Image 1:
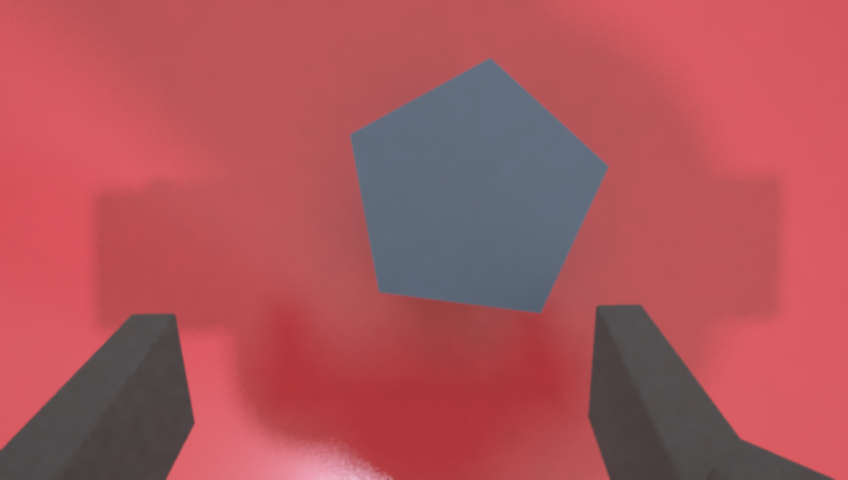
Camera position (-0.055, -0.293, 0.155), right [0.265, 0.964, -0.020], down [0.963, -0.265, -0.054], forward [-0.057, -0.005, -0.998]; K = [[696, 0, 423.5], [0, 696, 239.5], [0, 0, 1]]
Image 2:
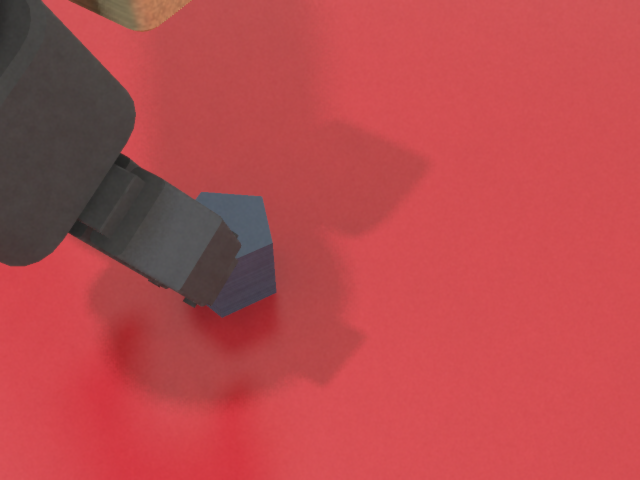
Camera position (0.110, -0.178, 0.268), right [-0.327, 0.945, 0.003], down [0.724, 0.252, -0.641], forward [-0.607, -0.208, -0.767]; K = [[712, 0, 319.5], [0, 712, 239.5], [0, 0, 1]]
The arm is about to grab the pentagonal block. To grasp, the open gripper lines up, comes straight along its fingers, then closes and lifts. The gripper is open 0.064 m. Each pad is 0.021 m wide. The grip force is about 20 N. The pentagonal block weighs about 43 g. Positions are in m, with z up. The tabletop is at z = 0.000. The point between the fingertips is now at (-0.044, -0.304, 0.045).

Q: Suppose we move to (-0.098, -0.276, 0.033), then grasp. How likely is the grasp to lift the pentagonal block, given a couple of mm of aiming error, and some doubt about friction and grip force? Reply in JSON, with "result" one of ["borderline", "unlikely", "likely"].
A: {"result": "unlikely"}

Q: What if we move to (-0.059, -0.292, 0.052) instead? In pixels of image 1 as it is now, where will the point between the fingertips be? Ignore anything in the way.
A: (435, 252)

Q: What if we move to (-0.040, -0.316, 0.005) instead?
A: (354, 377)

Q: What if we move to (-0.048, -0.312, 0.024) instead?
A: (352, 344)

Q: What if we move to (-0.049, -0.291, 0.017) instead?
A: (456, 308)
